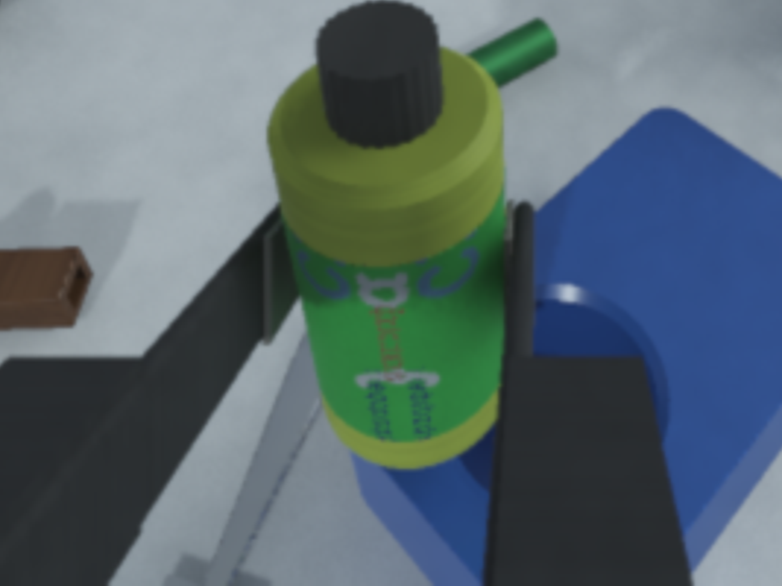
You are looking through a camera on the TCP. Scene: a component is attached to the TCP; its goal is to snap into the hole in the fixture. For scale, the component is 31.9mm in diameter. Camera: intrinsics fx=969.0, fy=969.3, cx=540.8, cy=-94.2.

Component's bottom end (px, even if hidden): [417, 379]
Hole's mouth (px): [551, 392]
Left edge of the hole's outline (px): [445, 404]
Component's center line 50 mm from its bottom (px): [393, 176]
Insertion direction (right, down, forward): [0.00, 0.79, 0.61]
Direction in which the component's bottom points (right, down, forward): [0.00, 0.84, 0.54]
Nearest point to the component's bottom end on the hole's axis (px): [552, 362]
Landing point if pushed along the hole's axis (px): [422, 408]

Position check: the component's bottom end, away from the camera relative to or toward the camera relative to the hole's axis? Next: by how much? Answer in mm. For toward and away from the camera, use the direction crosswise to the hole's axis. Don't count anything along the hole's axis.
0 mm

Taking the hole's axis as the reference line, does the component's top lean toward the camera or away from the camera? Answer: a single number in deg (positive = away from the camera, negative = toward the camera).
4.7
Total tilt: 4.7 deg
